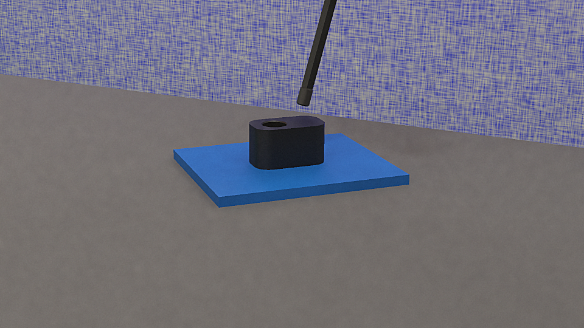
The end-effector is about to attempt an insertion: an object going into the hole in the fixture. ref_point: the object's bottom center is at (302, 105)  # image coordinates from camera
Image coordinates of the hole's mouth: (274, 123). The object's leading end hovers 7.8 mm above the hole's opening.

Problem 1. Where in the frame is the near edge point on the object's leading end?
(302, 105)
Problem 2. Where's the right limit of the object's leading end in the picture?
(307, 106)
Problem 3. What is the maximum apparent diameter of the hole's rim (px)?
24 px
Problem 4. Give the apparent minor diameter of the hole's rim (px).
6 px
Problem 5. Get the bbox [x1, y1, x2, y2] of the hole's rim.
[262, 120, 286, 127]
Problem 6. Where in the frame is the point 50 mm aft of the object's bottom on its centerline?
(320, 37)
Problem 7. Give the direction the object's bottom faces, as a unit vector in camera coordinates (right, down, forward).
[-0.26, 0.95, 0.18]
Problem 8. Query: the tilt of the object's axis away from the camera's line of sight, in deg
83°
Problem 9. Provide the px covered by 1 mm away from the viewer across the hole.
0.4
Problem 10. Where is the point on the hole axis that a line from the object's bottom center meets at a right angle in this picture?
(274, 113)
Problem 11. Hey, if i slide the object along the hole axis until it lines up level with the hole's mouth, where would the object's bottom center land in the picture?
(302, 115)
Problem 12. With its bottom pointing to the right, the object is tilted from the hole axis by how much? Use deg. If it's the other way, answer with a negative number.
-15
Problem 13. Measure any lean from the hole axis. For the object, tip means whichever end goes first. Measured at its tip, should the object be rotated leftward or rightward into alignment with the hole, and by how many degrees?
Rightward, 15°
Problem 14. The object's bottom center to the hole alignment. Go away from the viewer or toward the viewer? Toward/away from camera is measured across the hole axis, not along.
Toward
